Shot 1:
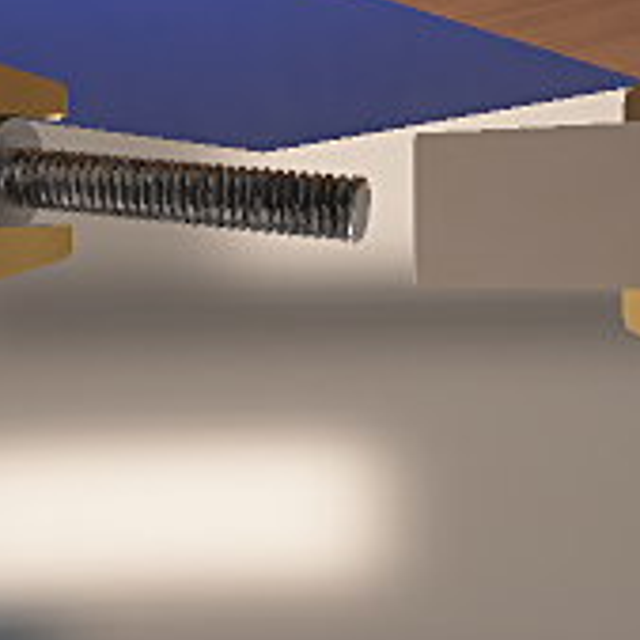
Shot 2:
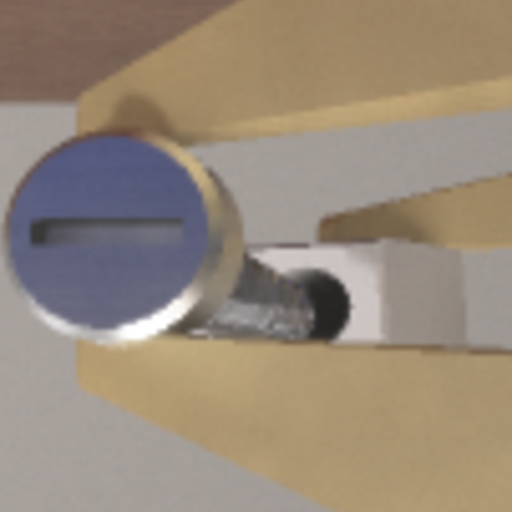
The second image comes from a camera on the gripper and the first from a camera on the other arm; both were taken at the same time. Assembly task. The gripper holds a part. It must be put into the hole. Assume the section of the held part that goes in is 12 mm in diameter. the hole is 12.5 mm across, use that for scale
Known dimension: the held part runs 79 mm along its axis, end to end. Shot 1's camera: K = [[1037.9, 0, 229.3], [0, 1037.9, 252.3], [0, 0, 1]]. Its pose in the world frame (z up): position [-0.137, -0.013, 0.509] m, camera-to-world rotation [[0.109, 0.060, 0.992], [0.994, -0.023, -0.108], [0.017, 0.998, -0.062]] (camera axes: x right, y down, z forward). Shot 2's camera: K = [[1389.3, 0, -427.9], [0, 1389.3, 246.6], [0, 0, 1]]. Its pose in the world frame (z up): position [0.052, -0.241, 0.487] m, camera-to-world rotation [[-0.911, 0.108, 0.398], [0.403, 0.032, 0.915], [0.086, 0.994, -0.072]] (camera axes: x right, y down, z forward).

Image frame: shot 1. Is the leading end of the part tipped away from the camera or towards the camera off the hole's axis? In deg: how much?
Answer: 6° away
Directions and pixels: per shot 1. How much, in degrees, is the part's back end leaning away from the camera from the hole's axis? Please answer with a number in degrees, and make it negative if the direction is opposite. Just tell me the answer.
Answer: -6
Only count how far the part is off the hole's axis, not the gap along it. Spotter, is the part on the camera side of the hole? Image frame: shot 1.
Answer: No
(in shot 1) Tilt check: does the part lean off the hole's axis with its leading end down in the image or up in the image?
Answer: down
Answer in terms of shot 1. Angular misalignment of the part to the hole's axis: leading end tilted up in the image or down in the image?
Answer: down
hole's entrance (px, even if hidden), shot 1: [430, 200]
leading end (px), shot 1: [363, 209]
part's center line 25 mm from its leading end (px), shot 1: [226, 196]
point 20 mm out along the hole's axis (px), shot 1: [317, 203]
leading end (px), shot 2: [270, 315]
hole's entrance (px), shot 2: [306, 307]
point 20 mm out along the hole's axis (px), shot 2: [263, 306]
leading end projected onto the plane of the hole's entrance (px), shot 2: [296, 315]
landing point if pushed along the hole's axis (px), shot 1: [432, 208]
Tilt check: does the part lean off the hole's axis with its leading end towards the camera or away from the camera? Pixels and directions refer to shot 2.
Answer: away
